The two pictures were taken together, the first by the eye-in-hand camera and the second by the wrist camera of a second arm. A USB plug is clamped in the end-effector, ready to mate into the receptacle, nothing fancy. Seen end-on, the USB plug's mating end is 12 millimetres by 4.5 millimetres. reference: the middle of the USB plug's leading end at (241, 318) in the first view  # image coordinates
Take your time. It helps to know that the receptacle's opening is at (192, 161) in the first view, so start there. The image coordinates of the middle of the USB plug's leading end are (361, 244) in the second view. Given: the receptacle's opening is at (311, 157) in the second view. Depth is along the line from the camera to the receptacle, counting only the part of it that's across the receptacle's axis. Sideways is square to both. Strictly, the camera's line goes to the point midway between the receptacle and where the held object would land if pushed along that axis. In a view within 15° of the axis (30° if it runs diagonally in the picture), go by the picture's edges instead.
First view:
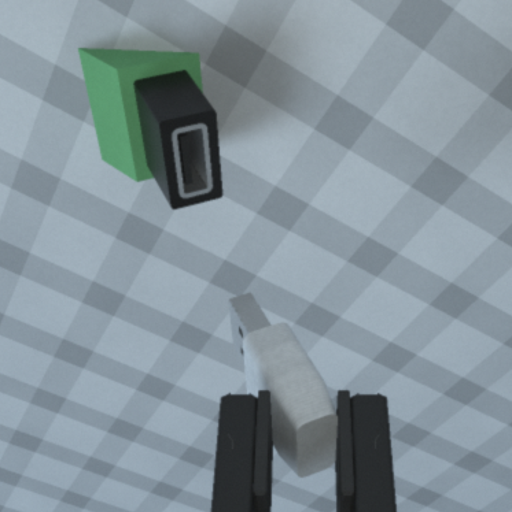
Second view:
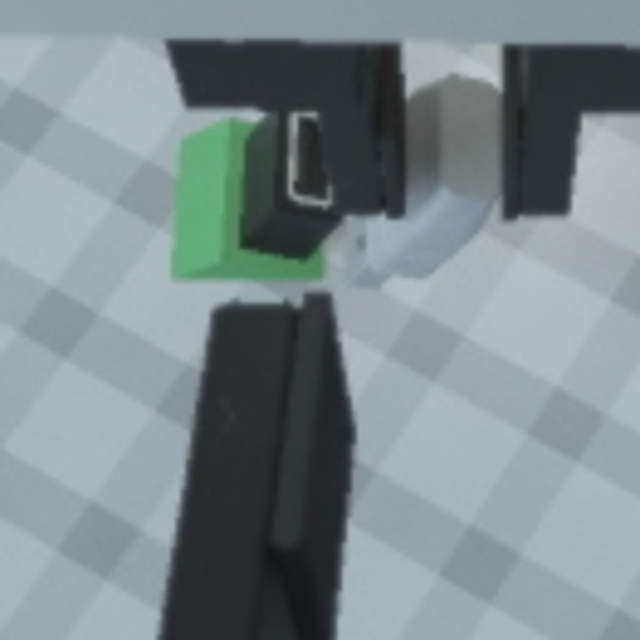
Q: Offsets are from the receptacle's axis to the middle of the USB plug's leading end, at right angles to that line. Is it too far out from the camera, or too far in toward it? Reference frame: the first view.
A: Too far out from the camera, 20 mm.
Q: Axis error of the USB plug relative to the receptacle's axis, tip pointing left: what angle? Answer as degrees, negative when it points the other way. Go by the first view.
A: 0
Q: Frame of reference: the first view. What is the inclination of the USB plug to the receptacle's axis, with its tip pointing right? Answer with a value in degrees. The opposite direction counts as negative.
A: 0
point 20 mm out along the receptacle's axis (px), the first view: (233, 225)
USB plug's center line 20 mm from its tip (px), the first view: (285, 392)
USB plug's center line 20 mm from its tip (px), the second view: (425, 182)
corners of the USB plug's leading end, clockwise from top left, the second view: (345, 197), (379, 203), (377, 291), (343, 285)
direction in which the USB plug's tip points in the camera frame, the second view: [-0.48, 0.29, 0.83]
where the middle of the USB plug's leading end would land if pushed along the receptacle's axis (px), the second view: (306, 298)
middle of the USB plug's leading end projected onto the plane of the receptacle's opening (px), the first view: (204, 254)
